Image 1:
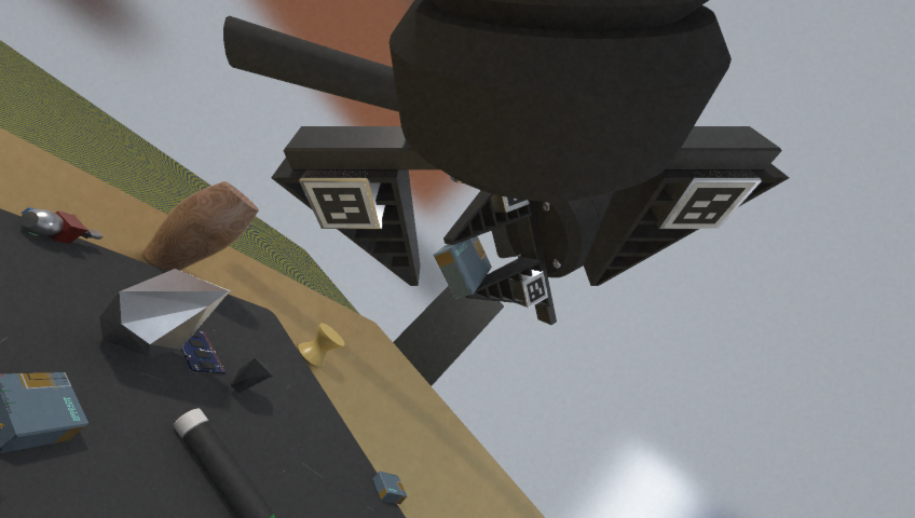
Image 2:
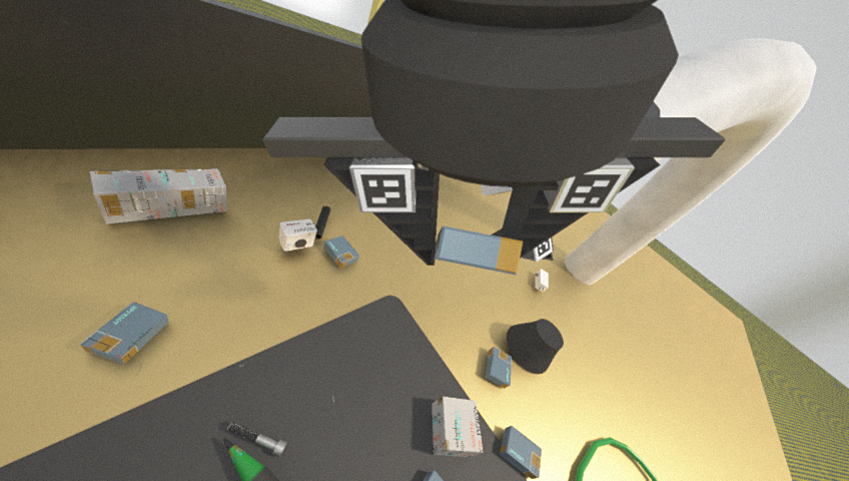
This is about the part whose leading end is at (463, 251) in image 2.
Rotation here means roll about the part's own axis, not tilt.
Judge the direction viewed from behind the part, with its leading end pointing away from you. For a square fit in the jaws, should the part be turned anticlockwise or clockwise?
Anticlockwise
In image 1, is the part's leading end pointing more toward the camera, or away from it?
Toward
